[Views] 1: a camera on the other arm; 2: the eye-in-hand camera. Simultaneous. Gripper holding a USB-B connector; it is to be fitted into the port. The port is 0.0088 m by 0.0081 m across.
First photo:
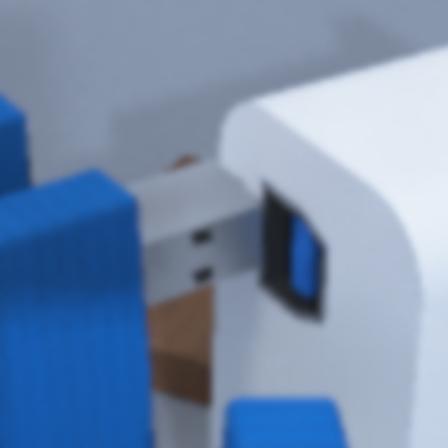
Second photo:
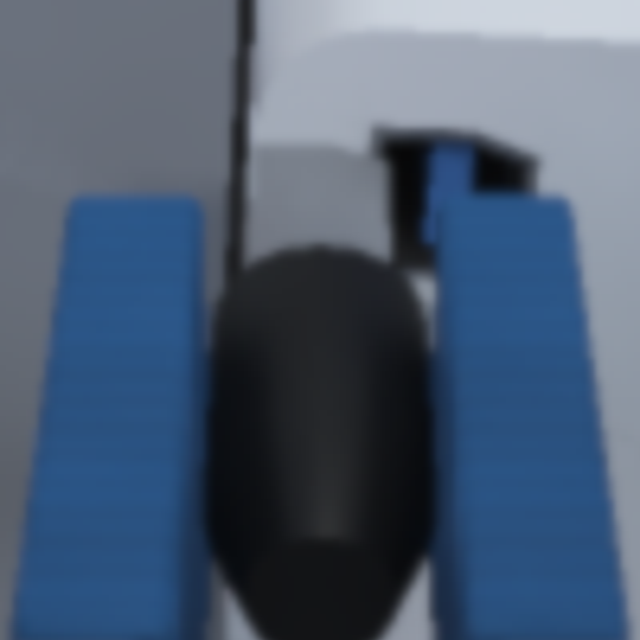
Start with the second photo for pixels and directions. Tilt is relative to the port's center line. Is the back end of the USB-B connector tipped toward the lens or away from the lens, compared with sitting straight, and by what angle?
Away from the lens, 2°
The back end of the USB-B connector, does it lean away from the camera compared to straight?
Yes
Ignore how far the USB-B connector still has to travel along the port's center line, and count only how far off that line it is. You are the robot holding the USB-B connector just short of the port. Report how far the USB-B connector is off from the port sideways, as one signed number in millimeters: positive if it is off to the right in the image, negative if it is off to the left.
-7.2 mm
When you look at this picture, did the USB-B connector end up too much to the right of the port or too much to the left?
left
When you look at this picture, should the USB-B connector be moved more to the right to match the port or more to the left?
right
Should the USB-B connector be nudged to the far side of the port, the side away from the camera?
Yes
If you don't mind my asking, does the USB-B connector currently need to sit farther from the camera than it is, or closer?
farther
